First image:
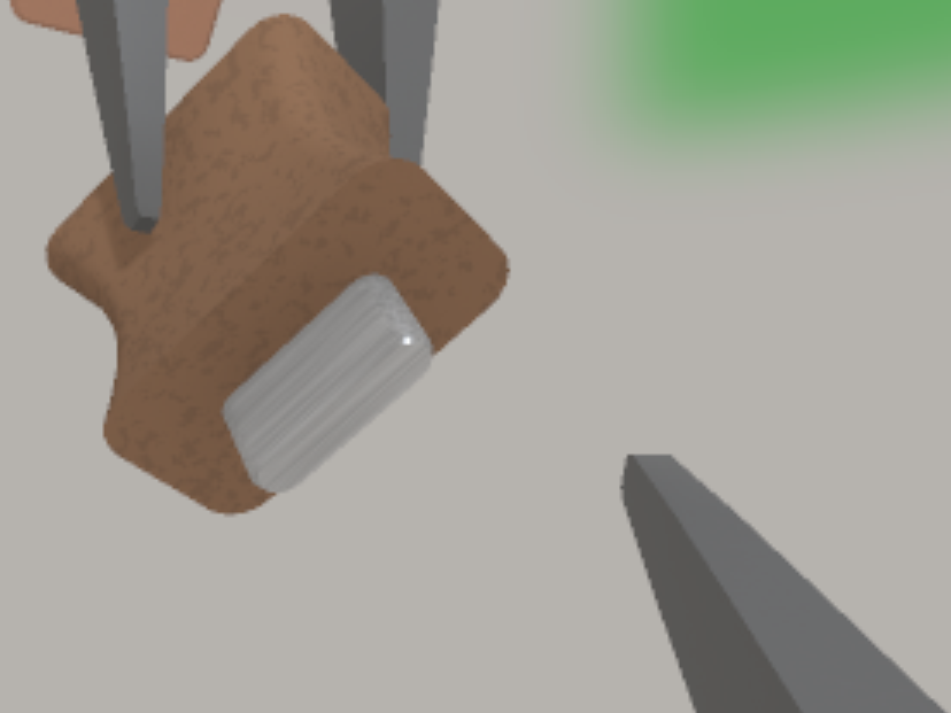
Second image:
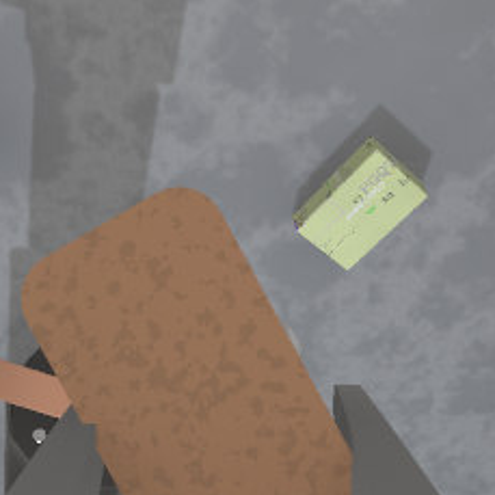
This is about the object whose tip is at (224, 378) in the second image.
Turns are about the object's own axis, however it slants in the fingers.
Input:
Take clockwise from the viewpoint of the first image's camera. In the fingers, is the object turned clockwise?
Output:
Yes

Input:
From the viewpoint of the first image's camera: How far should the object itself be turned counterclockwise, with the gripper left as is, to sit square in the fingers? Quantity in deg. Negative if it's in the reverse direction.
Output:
29

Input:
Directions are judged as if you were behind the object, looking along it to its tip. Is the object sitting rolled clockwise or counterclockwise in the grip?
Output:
Counterclockwise

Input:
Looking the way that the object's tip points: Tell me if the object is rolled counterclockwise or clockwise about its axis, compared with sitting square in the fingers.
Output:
Counterclockwise
